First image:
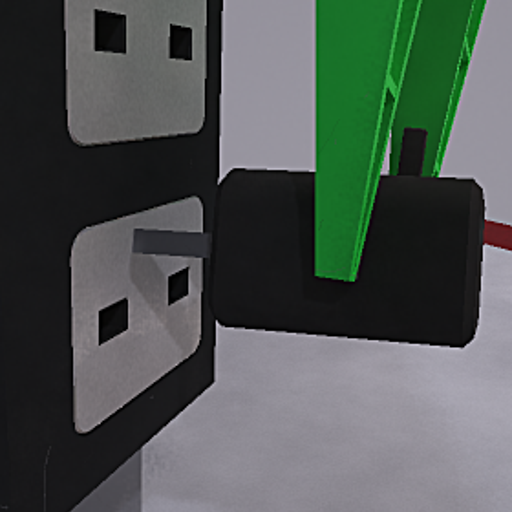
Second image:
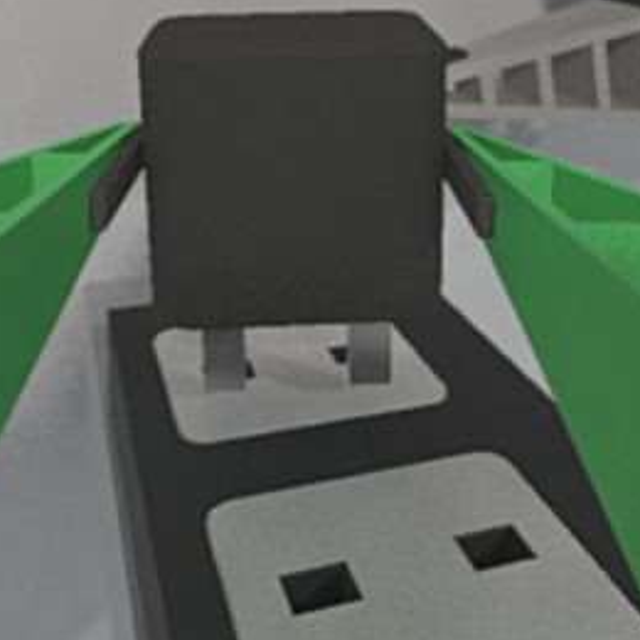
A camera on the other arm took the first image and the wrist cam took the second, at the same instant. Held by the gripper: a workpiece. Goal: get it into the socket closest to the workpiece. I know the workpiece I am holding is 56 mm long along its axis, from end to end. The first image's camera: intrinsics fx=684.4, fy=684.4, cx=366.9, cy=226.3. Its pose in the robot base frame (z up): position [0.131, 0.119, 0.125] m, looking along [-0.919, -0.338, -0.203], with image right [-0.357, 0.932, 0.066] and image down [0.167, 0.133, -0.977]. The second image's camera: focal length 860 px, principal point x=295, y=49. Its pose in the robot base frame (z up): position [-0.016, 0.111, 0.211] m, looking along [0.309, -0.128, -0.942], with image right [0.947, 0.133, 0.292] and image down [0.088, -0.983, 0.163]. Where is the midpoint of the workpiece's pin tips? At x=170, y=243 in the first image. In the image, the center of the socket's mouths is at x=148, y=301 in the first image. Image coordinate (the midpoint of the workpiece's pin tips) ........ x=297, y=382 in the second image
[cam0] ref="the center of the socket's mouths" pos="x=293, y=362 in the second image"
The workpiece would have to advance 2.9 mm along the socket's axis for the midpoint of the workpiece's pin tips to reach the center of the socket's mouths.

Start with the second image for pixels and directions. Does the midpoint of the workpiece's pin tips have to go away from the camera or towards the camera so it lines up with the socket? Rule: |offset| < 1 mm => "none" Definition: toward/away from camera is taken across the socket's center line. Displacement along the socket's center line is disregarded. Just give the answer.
away
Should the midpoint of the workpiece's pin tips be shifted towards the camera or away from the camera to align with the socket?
away
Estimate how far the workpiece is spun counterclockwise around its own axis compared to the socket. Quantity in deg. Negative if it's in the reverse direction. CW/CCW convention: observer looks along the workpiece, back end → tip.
-14
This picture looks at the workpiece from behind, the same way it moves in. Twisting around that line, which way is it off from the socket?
Clockwise.
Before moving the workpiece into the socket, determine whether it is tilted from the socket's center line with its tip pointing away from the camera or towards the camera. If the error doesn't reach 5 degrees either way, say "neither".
neither
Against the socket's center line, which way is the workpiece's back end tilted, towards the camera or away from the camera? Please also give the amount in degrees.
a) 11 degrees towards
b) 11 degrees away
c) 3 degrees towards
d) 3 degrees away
c
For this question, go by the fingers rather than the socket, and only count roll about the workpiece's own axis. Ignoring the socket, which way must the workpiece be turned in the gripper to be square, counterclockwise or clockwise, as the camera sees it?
It must be turned clockwise in the gripper.
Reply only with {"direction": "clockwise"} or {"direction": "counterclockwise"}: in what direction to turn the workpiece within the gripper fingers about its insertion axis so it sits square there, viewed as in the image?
{"direction": "clockwise"}
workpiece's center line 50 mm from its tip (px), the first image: x=444, y=261
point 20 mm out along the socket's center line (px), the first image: x=250, y=316
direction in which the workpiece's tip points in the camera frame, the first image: [-0.98, -0.06, 0.18]
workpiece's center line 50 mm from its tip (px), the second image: x=291, y=67
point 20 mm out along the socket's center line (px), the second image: x=294, y=249
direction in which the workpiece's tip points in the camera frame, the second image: [0.02, 0.97, 0.22]
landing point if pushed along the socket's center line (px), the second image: x=297, y=399
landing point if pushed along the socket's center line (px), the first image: x=156, y=241
